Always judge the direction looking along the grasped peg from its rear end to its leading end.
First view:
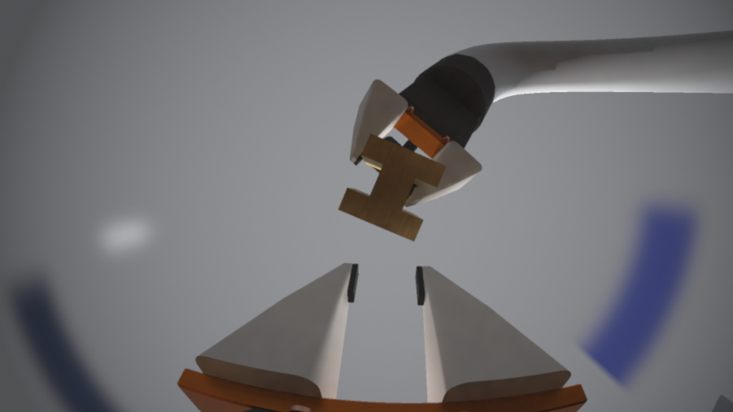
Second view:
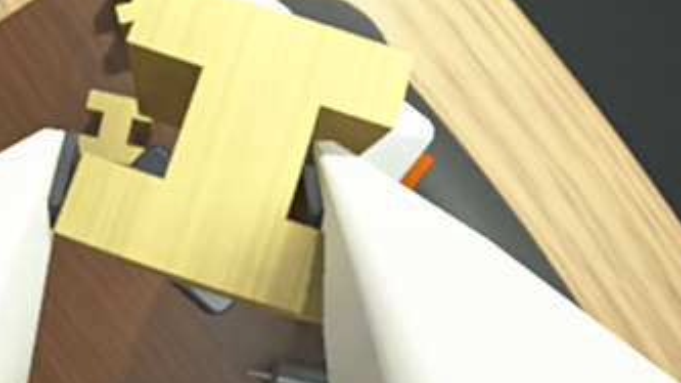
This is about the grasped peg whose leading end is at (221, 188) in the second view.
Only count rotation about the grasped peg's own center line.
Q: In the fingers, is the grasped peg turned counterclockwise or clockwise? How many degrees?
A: 16.6° clockwise
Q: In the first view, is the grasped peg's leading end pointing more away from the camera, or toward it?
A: toward
